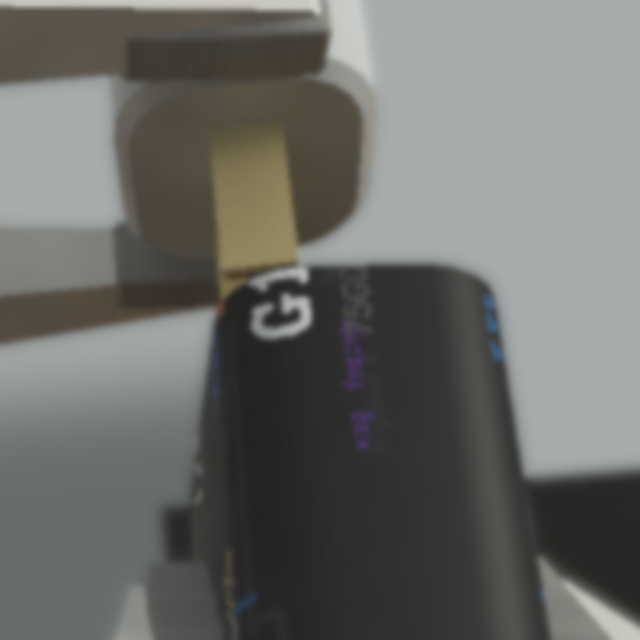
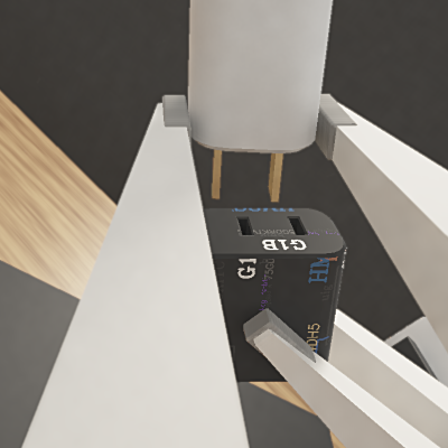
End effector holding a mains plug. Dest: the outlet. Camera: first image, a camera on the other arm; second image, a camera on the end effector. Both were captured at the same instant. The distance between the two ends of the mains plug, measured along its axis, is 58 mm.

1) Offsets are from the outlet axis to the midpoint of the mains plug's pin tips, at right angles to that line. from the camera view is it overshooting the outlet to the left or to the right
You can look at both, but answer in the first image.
to the left
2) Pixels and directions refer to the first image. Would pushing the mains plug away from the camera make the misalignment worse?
Yes
